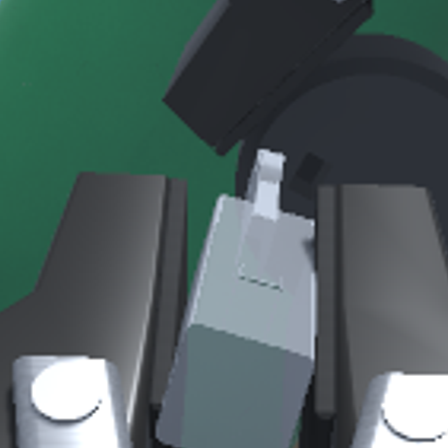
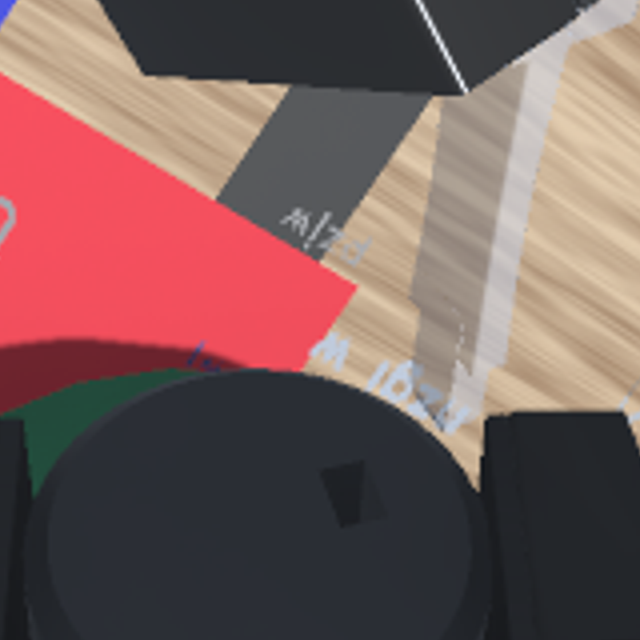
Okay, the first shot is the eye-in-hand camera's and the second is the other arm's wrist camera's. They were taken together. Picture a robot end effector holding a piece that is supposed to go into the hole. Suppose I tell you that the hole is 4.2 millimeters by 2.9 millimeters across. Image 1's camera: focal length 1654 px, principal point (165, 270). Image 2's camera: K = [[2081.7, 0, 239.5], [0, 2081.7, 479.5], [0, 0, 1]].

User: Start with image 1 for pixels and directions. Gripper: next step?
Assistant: Roll the piece 12 deg clockwise, as seen from its back end. Move the piece 4.3 mm right and 2.3 mm down in the image. Then guide it straight in.

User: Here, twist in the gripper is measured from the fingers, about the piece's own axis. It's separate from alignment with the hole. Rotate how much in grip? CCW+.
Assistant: +14°
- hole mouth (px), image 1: (309, 176)
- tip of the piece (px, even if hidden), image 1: (265, 167)
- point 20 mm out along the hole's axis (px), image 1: (312, 231)
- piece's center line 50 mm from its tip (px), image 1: (242, 342)
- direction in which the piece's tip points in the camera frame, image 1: [0.09, -0.29, 0.95]
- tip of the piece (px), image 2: (442, 410)
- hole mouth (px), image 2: (353, 493)
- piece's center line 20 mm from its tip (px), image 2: (487, 148)
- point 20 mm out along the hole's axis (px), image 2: (376, 256)
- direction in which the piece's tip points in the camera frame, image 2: [-0.03, 0.60, 0.80]
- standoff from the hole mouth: 6.0 mm
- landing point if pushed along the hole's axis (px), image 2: (433, 474)
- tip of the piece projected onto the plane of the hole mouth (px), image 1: (266, 153)

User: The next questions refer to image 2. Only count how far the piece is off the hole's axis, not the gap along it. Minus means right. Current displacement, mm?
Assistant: -4.4 mm

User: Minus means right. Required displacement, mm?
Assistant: 4.4 mm
